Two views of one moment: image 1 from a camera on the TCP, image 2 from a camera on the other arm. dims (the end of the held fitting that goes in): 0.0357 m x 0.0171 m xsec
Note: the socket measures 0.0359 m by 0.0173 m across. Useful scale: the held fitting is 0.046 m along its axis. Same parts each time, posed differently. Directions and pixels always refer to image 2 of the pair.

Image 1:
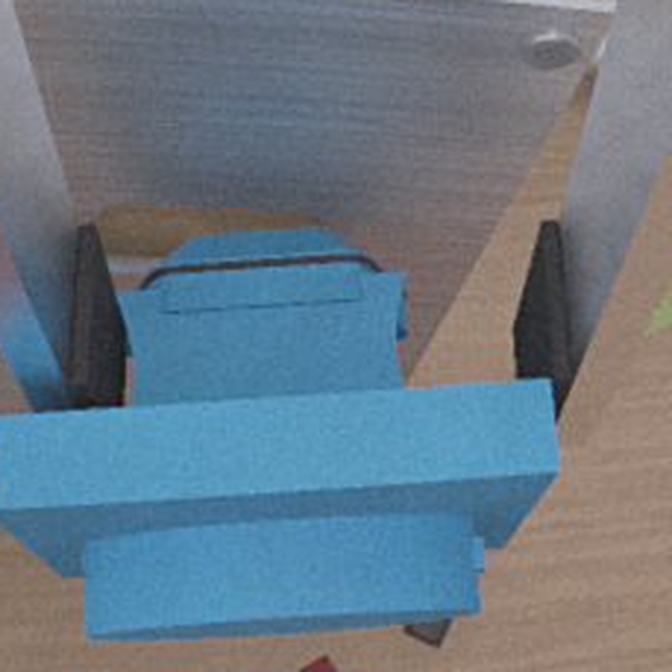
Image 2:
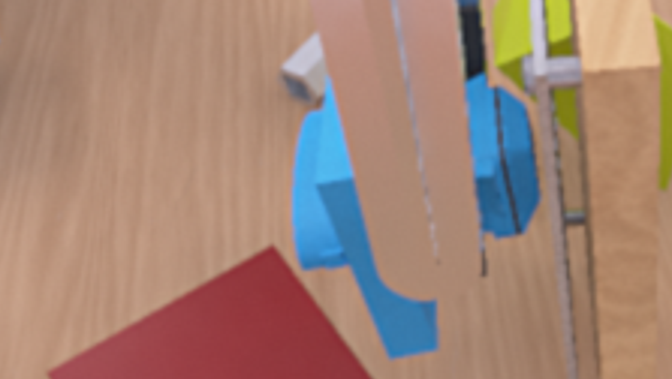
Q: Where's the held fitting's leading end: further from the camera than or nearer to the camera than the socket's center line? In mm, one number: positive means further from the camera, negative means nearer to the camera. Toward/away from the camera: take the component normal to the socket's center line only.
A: -8
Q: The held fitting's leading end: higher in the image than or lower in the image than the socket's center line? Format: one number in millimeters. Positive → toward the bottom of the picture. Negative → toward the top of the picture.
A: 1
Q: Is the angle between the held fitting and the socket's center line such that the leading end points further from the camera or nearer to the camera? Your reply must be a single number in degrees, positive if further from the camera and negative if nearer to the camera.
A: -1
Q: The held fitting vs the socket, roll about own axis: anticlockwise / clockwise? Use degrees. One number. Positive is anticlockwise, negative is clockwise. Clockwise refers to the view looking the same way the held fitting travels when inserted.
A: 9
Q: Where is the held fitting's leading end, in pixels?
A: (532, 144)
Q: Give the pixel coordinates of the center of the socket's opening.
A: (547, 138)
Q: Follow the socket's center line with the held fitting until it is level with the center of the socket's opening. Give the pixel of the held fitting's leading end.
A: (547, 143)

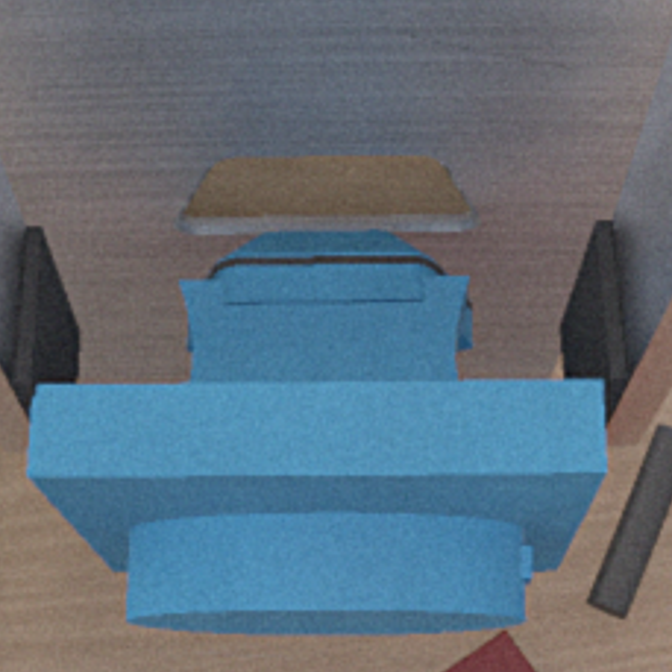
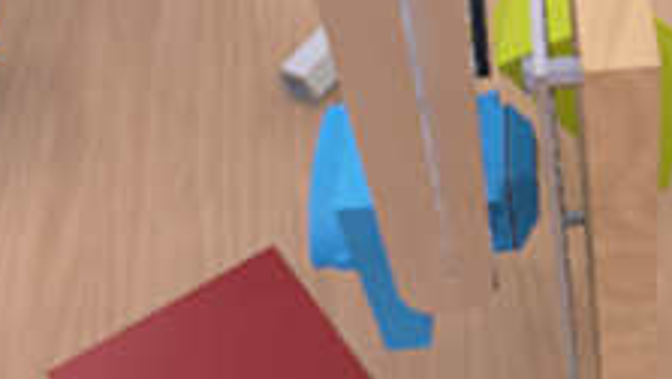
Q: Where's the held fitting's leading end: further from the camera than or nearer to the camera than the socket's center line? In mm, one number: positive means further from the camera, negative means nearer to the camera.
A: 6
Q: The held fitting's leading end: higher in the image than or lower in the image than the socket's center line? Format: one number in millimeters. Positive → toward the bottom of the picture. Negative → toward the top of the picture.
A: 5
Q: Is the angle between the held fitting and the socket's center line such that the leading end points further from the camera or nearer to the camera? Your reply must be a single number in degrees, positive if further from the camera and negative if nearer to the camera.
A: -2
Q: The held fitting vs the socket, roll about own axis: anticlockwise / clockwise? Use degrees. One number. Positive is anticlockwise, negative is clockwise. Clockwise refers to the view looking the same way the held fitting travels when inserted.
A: 3
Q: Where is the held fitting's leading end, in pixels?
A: (536, 164)
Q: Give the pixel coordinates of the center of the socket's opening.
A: (547, 138)
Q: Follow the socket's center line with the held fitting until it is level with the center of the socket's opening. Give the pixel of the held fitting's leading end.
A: (549, 163)

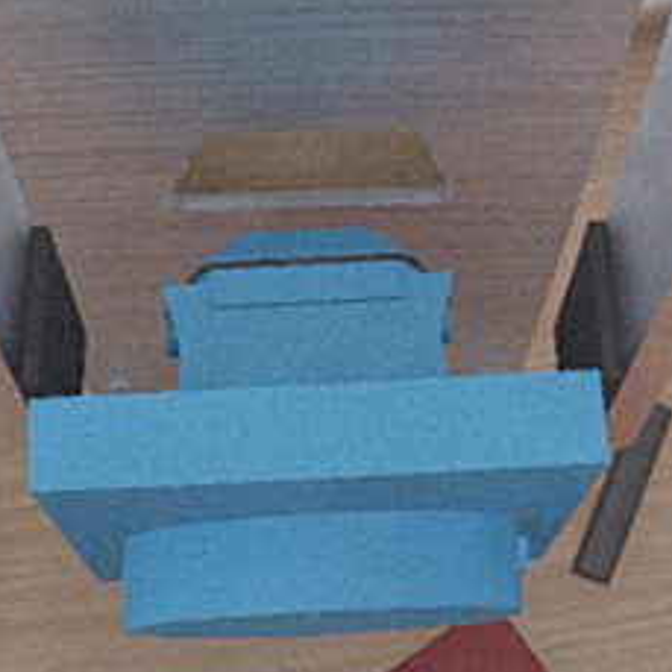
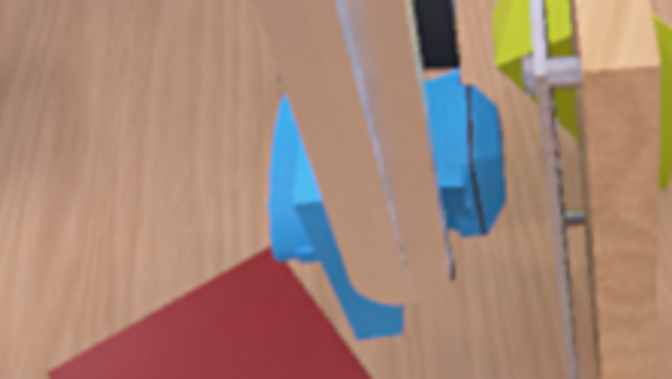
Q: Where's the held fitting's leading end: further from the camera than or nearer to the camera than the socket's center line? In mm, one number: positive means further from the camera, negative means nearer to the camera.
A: 2
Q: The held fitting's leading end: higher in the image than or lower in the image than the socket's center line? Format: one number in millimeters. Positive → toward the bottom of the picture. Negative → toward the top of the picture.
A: 1
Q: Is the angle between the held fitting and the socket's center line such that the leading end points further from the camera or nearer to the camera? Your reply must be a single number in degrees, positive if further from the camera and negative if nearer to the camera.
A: -1
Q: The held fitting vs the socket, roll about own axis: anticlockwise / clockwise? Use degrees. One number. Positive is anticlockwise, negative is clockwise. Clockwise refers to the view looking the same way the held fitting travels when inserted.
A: 0
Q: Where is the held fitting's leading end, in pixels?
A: (501, 145)
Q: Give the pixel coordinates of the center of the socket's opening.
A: (547, 138)
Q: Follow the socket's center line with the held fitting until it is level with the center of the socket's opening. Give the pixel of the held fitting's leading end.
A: (547, 141)
